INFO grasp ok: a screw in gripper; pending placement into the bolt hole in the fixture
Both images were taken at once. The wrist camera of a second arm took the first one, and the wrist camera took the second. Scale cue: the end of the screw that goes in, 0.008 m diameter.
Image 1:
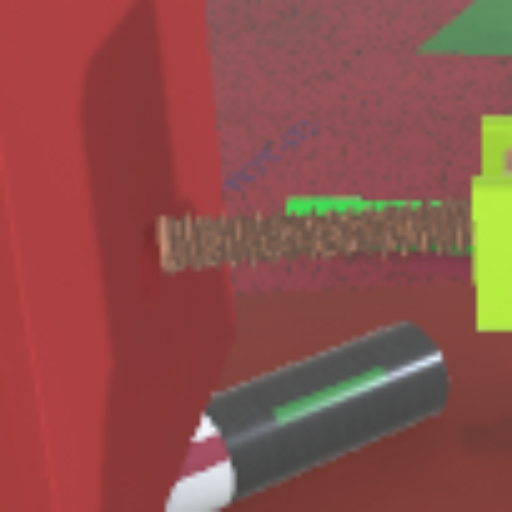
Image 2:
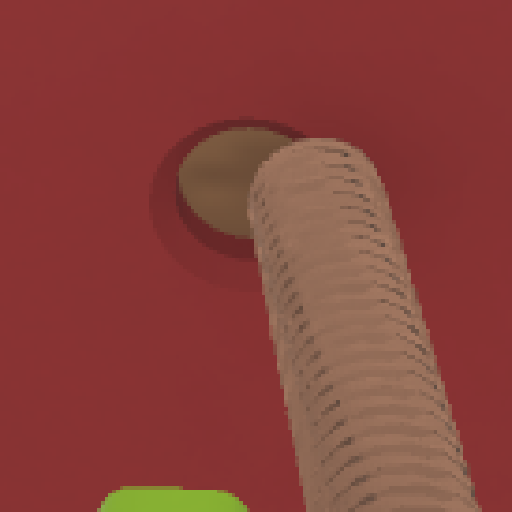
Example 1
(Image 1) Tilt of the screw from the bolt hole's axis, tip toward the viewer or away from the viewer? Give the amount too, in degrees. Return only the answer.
Toward, 8 degrees
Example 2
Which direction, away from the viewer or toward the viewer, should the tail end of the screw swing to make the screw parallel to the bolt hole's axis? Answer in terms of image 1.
Toward
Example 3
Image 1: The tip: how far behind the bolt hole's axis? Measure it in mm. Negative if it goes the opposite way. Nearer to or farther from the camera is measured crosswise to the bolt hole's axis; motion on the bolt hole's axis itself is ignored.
3
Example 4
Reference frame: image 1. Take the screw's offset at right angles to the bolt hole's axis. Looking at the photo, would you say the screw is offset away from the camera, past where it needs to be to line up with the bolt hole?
Yes
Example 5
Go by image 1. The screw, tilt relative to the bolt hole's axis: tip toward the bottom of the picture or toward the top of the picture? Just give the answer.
Down
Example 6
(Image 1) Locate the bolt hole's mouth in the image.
(151, 265)
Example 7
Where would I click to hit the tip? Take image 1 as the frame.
(162, 245)
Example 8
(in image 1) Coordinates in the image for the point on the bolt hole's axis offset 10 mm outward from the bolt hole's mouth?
(226, 265)
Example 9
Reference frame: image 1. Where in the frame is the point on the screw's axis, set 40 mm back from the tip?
(461, 224)
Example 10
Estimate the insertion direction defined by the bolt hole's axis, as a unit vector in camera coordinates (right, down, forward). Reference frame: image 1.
[-0.99, 0.00, 0.12]
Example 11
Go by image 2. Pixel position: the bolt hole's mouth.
(249, 206)
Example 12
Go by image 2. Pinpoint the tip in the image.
(314, 194)
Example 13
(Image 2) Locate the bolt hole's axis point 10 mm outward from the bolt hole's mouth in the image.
(237, 298)
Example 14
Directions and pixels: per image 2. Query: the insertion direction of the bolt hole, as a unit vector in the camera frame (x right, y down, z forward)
[0.02, -0.40, 0.91]
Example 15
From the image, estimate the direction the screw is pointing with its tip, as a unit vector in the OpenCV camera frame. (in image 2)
[-0.14, -0.40, 0.90]
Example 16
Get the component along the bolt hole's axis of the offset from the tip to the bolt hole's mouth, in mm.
1 mm
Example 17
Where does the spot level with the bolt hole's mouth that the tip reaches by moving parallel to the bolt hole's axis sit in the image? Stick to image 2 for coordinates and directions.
(315, 188)
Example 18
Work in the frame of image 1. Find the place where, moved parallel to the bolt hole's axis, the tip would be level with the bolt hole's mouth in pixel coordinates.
(156, 245)
